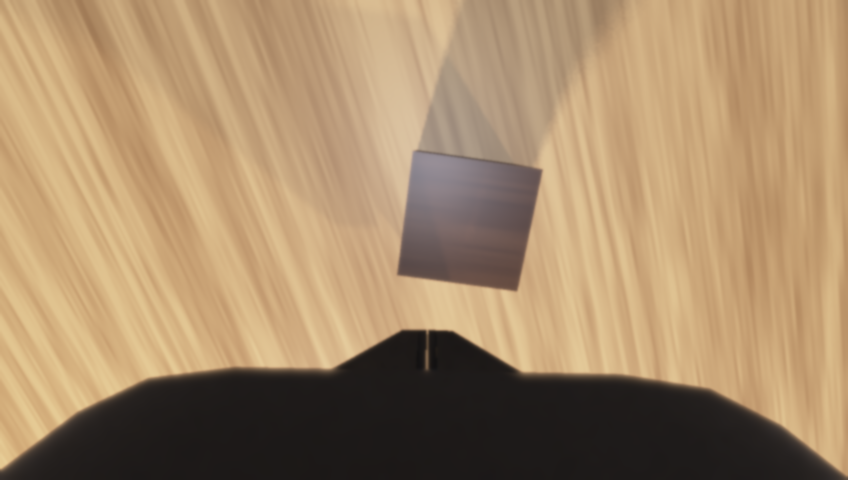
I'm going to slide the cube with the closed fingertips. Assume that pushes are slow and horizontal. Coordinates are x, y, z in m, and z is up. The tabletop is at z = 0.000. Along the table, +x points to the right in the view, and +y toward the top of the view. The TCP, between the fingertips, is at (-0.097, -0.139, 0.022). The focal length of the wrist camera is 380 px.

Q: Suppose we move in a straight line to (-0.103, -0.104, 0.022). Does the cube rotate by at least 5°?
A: Yes

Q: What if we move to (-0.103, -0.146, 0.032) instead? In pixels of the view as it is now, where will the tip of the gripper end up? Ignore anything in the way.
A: (402, 389)

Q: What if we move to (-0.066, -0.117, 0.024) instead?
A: (559, 265)
